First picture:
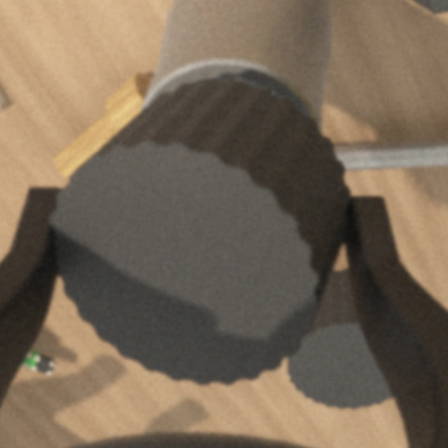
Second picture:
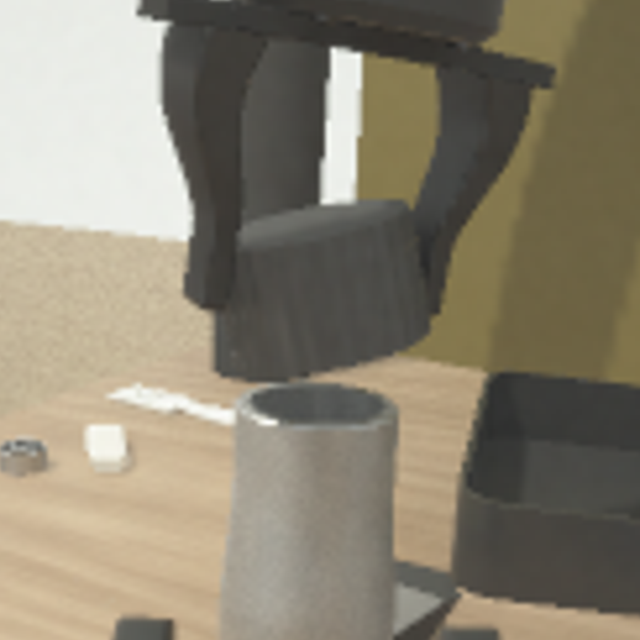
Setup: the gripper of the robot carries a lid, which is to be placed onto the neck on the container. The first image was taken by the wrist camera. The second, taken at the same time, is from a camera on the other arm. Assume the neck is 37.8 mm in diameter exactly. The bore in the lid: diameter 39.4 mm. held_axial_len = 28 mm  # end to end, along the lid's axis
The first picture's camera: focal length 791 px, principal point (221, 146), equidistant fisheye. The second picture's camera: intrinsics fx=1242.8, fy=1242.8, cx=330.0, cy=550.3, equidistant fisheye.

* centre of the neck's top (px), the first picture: (227, 146)
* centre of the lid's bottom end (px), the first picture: (231, 194)
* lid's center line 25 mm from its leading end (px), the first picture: (182, 265)
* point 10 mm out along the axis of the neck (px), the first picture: (222, 174)
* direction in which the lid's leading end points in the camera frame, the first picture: [0.32, -0.40, 0.86]
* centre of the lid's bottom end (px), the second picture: (331, 343)
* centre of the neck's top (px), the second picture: (317, 402)
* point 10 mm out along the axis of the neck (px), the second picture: (319, 360)
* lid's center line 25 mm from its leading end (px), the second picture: (310, 235)
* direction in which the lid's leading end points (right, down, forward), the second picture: [0.19, 0.89, 0.41]
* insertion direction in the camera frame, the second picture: [-0.05, 0.92, 0.39]
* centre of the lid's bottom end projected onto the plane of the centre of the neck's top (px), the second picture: (328, 403)
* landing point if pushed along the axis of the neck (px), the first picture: (237, 153)

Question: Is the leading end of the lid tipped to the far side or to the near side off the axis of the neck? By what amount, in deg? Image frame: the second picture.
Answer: far side, 2°

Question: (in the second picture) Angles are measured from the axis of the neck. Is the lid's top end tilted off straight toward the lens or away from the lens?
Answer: Toward the lens, 2 degrees.

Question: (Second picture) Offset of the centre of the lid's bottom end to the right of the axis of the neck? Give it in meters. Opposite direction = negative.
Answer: +0.003

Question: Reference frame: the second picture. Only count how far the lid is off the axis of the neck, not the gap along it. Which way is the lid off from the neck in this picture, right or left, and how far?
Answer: Right, 3 mm

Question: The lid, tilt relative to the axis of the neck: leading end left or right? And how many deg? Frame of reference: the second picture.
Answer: right, 14°

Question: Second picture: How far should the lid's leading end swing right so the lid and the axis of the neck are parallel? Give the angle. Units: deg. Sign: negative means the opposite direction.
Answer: -14
